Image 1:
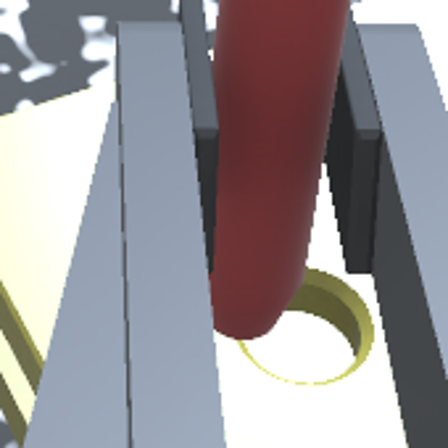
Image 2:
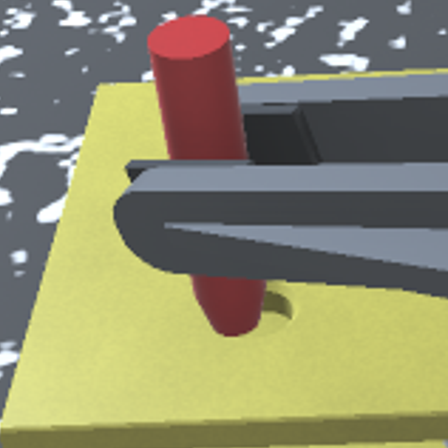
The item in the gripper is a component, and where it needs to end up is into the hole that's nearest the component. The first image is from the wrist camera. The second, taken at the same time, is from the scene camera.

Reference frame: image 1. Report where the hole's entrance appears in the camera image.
(302, 324)
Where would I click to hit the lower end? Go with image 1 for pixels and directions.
(240, 307)
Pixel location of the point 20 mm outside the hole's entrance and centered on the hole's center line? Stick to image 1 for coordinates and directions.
(329, 161)
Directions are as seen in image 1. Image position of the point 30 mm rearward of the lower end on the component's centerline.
(276, 50)
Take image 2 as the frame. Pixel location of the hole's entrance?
(255, 308)
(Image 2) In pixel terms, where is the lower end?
(235, 320)
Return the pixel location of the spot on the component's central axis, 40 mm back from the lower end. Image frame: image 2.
(193, 64)
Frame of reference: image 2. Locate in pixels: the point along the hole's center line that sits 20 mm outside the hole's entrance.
(237, 190)
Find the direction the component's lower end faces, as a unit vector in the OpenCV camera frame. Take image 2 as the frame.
[0.05, 0.78, 0.62]
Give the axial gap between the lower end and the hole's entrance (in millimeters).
2.4 mm
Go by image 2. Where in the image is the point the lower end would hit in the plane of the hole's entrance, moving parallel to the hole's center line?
(237, 334)
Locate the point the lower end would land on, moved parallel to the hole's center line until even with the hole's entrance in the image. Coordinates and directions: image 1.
(237, 326)
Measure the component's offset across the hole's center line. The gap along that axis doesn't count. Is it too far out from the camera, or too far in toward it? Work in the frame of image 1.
Too far in toward the camera, 1.5 mm.
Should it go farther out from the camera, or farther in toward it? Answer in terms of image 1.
Farther out from the camera, 1.5 mm.
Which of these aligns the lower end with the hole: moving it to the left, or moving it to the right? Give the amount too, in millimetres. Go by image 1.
right, 5.3 mm
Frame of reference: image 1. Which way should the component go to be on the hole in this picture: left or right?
right
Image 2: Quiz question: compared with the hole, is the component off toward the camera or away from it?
Toward it
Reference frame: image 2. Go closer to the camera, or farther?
Farther.
